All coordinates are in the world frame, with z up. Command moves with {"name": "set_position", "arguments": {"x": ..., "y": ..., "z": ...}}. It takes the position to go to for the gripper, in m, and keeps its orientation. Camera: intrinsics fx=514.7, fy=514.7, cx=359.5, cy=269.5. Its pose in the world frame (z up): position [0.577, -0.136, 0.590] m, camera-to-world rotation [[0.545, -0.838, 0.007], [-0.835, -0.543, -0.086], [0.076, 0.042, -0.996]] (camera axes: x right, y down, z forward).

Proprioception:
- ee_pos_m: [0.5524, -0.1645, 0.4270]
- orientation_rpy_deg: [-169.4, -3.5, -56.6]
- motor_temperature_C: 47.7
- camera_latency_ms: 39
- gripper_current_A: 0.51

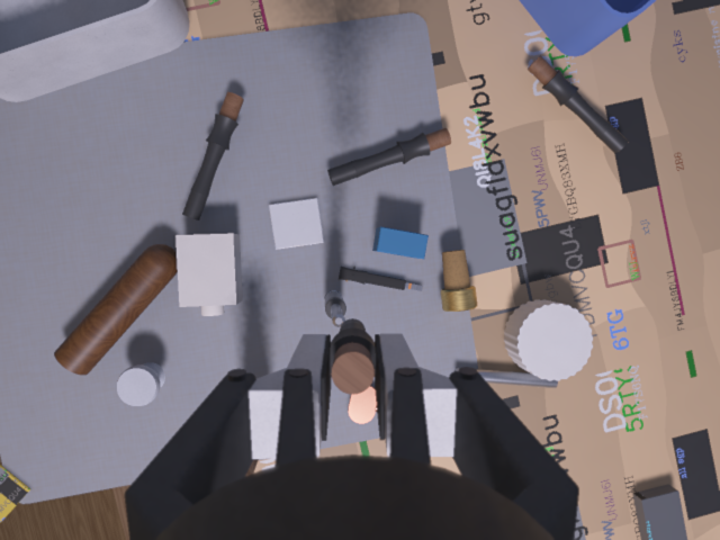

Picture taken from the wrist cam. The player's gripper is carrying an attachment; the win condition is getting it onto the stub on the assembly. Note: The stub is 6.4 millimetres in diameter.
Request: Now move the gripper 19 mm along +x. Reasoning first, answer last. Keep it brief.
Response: Now at [0.5524, -0.1645, 0.4270]
Move by [0.0190, 0.0000, 0.0000]
x: 0.5524 + 0.0190 = 0.5714
y: -0.1645 + 0.0000 = -0.1645
z: 0.4270 + 0.0000 = 0.4270
So: {"name": "set_position", "arguments": {"x": 0.5714, "y": -0.1645, "z": 0.4270}}
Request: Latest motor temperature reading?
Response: 47.7 C
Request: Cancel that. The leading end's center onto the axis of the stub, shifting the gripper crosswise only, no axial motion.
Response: {"name": "set_position", "arguments": {"x": 0.5505, "y": -0.1595, "z": 0.4270}}
